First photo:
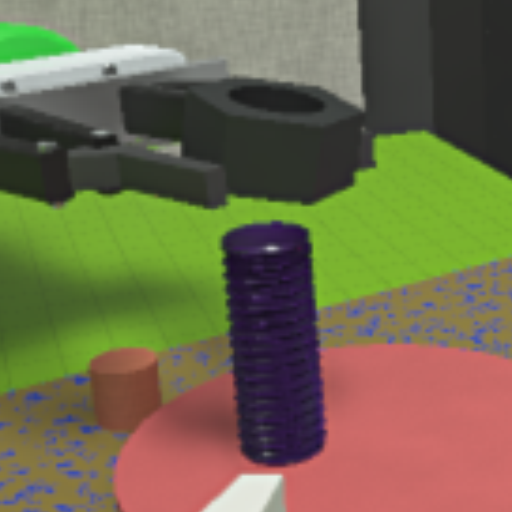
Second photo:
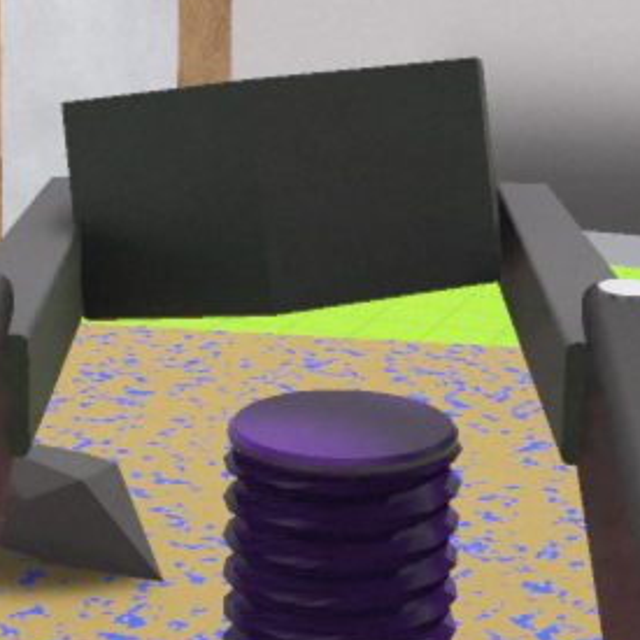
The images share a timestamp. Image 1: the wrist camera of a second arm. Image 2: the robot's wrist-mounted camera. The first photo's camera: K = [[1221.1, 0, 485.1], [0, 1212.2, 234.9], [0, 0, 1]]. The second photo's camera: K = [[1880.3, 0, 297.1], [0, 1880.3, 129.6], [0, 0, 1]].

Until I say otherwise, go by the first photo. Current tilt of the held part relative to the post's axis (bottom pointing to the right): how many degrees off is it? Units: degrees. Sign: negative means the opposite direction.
-11

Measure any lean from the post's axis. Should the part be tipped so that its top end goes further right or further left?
left

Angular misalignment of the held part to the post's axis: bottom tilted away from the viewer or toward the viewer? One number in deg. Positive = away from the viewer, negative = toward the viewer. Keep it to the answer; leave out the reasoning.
+4

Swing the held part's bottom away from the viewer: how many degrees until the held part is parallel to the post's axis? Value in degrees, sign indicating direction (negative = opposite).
-4

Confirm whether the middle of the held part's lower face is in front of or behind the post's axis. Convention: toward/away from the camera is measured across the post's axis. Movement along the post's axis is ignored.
Behind

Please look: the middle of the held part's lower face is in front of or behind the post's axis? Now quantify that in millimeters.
Behind, 4.6 mm
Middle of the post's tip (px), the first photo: (265, 234)
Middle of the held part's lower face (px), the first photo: (268, 176)
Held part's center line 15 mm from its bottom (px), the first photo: (274, 120)
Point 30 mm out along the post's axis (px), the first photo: (255, 120)
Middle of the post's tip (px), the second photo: (343, 421)
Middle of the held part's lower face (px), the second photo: (304, 289)
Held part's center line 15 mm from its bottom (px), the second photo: (287, 136)
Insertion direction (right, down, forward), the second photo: [-0.01, 0.99, 0.16]
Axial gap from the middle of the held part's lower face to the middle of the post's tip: 14.1 mm
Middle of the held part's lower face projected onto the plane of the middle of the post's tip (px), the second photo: (301, 430)
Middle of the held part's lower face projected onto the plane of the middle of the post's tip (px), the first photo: (272, 228)

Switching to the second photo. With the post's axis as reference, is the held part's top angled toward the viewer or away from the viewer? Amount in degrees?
Away, 9 degrees

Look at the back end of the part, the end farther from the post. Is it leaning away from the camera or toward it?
Away
